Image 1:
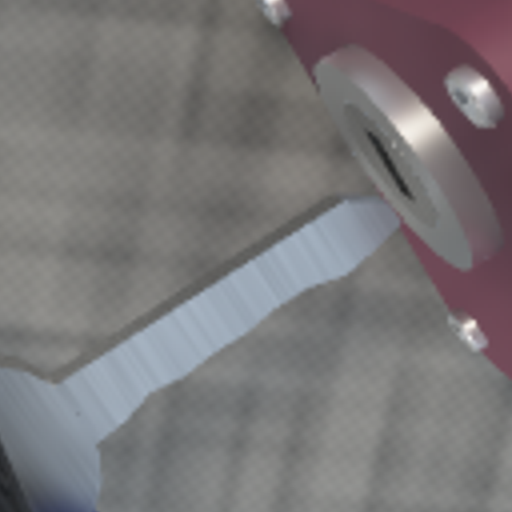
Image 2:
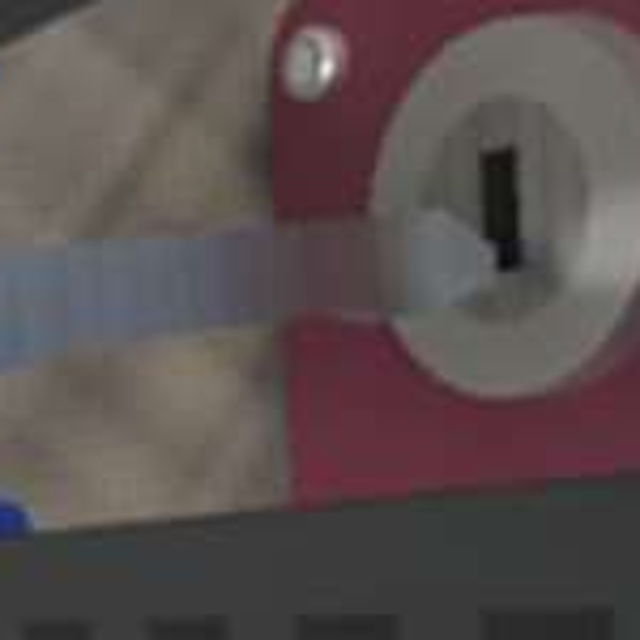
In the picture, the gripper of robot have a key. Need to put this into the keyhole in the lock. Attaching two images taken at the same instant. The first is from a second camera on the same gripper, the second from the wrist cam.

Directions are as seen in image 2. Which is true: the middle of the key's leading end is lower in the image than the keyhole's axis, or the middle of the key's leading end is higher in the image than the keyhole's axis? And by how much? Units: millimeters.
3.2 mm lower

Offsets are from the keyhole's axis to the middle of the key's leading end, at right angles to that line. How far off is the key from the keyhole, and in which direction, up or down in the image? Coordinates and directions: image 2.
3.2 mm down

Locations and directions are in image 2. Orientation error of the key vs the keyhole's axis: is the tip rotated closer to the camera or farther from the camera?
Farther

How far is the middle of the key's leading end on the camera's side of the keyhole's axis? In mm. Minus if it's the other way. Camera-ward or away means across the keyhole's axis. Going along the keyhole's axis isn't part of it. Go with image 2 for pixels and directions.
0.6

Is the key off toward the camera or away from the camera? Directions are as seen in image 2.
toward the camera
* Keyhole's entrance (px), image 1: [390, 165]
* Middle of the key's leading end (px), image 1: [388, 209]
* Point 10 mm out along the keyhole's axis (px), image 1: [287, 227]
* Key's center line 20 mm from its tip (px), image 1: [189, 335]
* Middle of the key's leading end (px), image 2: [476, 269]
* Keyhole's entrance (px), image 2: [501, 210]
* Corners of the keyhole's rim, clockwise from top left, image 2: [478, 153], [517, 143], [523, 269], [484, 276]
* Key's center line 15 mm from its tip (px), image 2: [242, 293]
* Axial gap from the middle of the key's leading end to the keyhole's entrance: 2.1 mm
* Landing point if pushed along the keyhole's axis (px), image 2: [508, 266]
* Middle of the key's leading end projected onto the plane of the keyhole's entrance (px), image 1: [410, 196]

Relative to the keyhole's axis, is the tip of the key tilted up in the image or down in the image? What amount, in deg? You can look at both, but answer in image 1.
1 degree up

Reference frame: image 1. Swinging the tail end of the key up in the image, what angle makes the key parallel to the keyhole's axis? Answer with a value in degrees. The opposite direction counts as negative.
1
